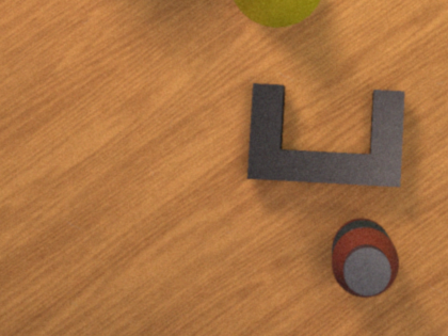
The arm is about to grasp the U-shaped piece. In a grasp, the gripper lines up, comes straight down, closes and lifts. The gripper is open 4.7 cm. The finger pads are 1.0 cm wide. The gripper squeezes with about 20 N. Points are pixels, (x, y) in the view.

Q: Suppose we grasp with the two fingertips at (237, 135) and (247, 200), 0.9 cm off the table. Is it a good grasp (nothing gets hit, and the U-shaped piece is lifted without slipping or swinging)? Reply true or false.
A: false
